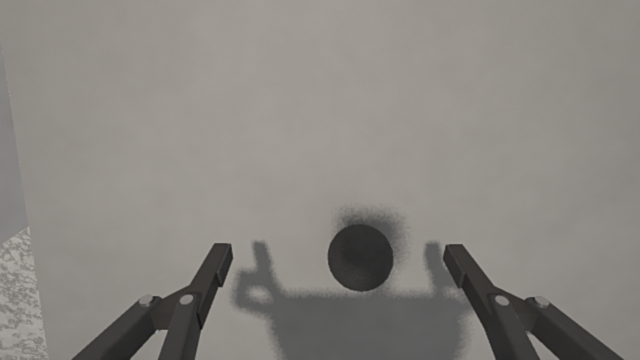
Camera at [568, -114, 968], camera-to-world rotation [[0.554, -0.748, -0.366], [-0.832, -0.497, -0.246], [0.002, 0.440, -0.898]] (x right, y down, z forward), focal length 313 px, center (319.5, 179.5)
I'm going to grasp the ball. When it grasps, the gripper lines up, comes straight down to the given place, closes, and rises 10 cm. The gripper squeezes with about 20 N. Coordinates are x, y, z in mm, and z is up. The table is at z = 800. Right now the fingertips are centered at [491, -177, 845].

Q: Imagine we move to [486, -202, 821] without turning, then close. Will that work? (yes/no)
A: yes
